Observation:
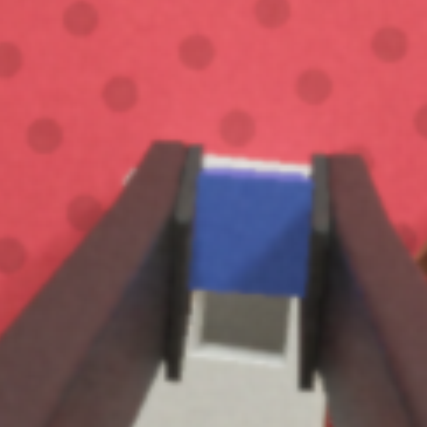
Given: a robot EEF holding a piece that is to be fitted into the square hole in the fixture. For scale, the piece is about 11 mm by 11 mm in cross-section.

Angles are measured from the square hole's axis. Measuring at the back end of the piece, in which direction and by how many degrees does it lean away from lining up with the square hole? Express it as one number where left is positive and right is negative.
-5°
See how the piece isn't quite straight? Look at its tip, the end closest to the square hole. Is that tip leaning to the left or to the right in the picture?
Left
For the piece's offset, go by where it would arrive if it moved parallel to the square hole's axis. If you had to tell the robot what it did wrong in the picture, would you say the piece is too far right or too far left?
I'd say it's too far right.
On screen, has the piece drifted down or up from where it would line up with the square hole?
Up
